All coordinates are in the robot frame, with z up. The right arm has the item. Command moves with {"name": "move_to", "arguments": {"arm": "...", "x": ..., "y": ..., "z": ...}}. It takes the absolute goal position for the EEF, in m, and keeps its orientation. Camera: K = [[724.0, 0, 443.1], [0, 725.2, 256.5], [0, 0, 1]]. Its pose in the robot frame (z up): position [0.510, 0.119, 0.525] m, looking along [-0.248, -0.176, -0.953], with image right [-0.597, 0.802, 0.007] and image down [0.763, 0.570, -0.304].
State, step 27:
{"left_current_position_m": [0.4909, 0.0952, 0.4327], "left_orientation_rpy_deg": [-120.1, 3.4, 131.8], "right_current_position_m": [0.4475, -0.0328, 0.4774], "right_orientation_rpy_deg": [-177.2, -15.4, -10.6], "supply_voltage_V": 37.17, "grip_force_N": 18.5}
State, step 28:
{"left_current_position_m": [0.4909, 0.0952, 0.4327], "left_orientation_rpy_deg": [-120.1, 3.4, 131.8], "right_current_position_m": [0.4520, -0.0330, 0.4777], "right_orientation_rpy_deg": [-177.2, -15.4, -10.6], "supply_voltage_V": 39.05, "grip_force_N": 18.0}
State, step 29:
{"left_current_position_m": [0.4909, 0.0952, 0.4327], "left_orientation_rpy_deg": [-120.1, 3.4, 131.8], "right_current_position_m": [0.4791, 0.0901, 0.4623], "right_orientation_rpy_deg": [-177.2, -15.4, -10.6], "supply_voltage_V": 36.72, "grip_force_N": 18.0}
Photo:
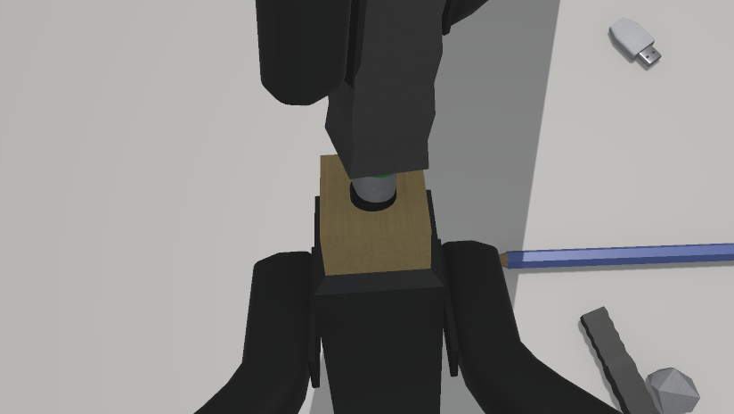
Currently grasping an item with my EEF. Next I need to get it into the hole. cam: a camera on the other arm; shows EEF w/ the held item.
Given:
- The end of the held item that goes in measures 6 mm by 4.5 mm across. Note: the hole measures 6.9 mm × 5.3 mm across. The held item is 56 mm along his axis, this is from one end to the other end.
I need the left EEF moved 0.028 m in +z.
{"name": "move_to", "arguments": {"arm": "left", "x": 0.4909, "y": 0.0952, "z": 0.4607}}
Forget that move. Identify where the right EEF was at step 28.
[0.4520, -0.0330, 0.4777]
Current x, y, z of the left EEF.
[0.4909, 0.0952, 0.4327]
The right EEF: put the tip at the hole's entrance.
{"name": "move_to", "arguments": {"arm": "right", "x": 0.4793, "y": 0.0902, "z": 0.4618}}
